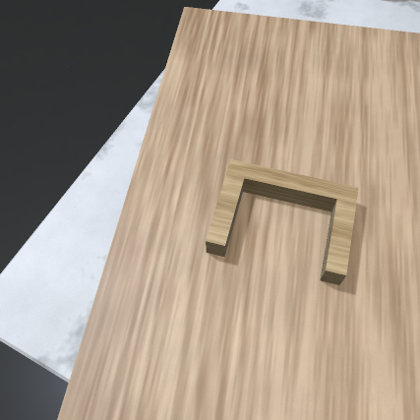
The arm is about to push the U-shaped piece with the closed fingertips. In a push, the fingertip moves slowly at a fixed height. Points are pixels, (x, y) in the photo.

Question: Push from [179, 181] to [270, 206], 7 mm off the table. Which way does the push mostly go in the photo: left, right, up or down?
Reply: right

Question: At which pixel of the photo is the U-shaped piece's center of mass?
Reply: [285, 208]

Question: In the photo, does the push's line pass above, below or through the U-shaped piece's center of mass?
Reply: Through it

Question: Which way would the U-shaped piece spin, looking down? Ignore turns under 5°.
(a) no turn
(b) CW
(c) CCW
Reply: a
